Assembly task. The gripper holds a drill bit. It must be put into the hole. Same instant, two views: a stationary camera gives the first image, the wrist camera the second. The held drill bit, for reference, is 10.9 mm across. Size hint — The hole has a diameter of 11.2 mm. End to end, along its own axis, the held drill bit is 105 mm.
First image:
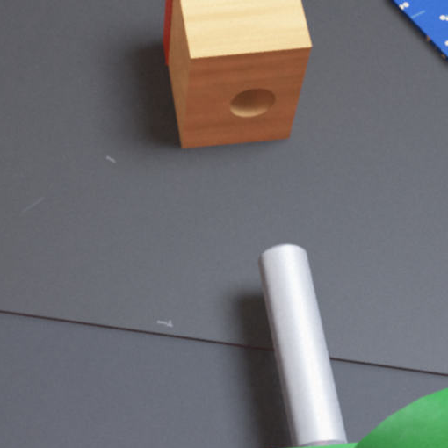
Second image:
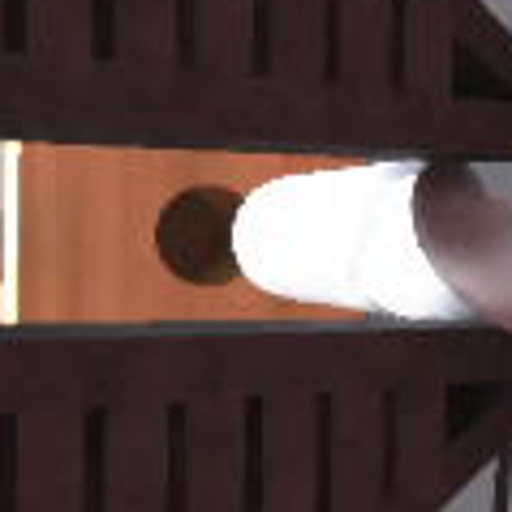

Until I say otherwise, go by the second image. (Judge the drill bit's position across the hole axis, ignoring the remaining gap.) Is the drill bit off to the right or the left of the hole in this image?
The right
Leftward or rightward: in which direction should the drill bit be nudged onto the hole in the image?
Leftward
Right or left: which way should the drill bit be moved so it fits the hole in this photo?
left
